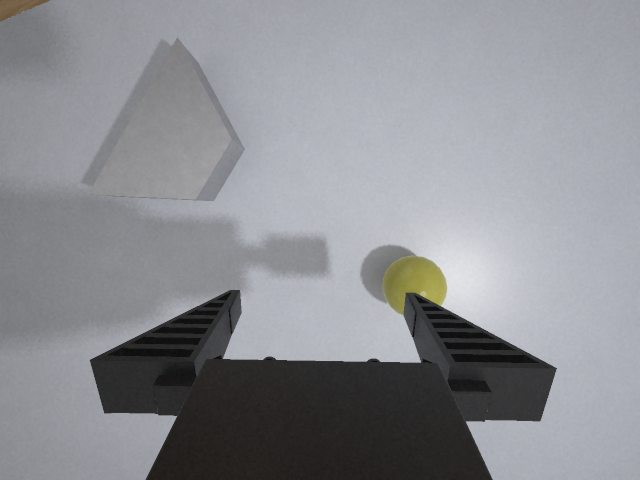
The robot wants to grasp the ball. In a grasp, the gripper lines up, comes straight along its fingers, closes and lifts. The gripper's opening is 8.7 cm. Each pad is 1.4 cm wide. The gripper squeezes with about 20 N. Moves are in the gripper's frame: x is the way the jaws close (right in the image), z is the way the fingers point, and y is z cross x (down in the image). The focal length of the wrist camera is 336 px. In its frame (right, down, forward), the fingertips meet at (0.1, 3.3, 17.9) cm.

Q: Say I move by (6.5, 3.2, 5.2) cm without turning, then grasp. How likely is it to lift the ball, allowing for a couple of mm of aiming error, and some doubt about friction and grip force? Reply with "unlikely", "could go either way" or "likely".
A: could go either way
